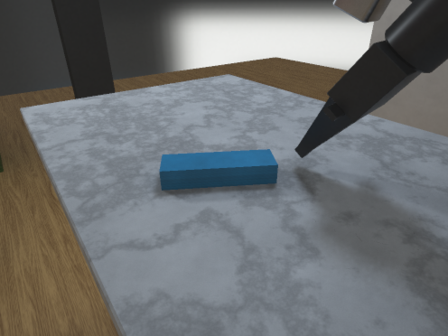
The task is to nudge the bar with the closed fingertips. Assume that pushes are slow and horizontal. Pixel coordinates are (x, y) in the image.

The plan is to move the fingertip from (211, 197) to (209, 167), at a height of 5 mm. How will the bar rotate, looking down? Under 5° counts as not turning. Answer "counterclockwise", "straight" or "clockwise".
clockwise
